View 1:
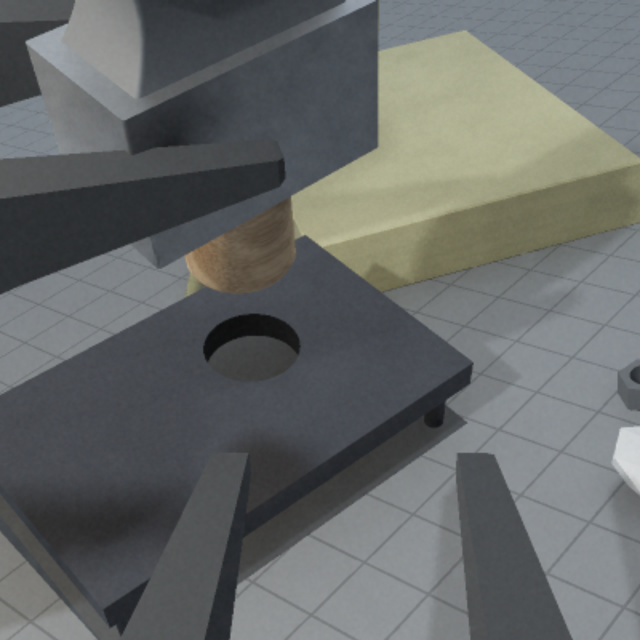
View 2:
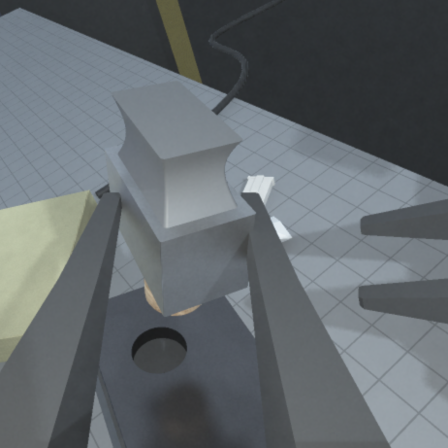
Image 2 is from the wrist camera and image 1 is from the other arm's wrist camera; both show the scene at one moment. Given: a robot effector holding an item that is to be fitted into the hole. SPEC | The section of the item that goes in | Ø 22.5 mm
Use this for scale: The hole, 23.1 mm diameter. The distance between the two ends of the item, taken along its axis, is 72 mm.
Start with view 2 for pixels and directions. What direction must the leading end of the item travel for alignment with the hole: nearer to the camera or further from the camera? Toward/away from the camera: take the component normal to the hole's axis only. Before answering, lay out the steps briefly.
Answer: View 2: tip at (175, 292), hole at (159, 349)
View 1: tip at (241, 256), hole at (252, 346)
Let g be the gap along the axis, d the offset away from view 2's camera, and s the offset to the right in view 2
s ≈ 8.5 mm
In view 2 it looks 18.7 mm out along the axis: 0.62 g + 0.79 d - 0.03 s = 18.7
In view 1 it looks -0.4 mm across the axis (right is positive): 0.96 d + 0.28 s = -0.4
Solving: g = 34.3 mm, d = -2.9 mm
So: further
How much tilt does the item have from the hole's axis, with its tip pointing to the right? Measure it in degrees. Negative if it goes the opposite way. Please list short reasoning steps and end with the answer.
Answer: Tip at (175, 292)
50 mm back along its center line: (172, 179)
If it were straight, that would be at (166, 175)
The difference has a component of 5.3 px to the right
At about 3.29 px/mm, that's 5.3 / 3.29 = 1.6 mm
Its rear end leans asin(1.6 / 50) = 2° that way, so its tip points to the left
So: -2
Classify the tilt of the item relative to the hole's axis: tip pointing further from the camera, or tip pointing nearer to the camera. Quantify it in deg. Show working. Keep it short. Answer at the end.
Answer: Tip at (175, 292)
50 mm back along its center line: (172, 179)
If it were straight, that would be at (166, 175)
The difference has a component of 4.1 px nearer to the camera
At about 1.73 px/mm, that's 4.1 / 1.73 = 2.4 mm
Its rear end leans asin(2.4 / 50) = 3° that way, so its tip points further from the camera
So: further, 3°
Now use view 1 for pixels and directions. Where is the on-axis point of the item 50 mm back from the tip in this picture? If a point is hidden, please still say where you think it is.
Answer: (207, 23)
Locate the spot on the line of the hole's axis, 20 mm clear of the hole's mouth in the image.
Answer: (245, 282)
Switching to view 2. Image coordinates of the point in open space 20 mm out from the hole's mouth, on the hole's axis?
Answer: (155, 315)
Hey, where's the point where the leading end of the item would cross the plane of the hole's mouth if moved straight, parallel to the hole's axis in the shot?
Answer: (180, 352)
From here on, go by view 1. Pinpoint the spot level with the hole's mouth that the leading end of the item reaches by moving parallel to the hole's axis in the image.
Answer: (252, 373)
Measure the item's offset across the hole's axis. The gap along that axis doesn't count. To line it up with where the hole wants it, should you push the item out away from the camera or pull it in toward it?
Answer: Push out
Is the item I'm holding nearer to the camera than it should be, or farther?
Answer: It's nearer than it should be.
